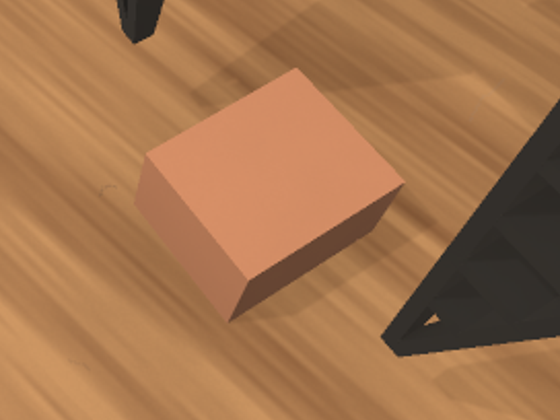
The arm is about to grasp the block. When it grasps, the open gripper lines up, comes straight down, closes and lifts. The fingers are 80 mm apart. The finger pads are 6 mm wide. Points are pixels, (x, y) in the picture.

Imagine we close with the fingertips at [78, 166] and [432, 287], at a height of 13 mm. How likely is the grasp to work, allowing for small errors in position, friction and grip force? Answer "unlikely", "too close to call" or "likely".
too close to call
